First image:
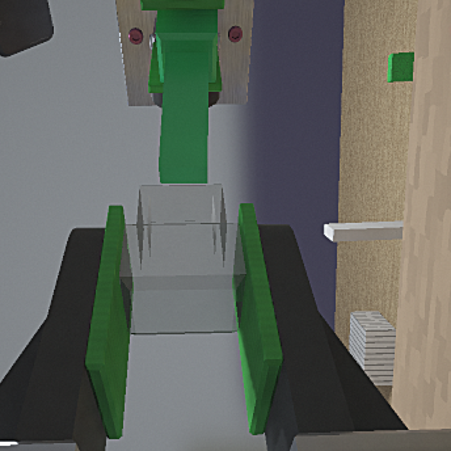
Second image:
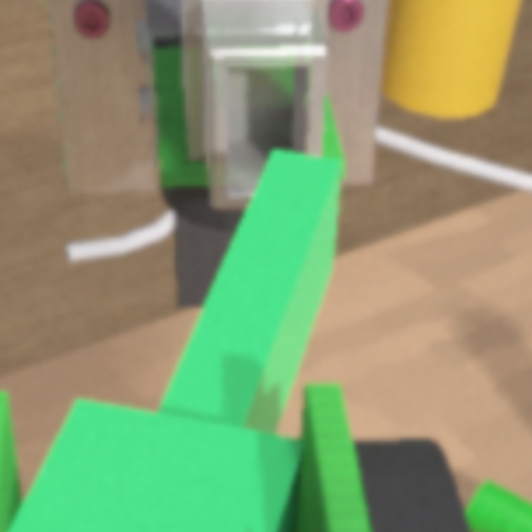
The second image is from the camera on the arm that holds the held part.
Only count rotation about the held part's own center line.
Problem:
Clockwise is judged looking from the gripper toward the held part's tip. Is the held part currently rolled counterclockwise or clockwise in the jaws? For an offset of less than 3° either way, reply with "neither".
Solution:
neither
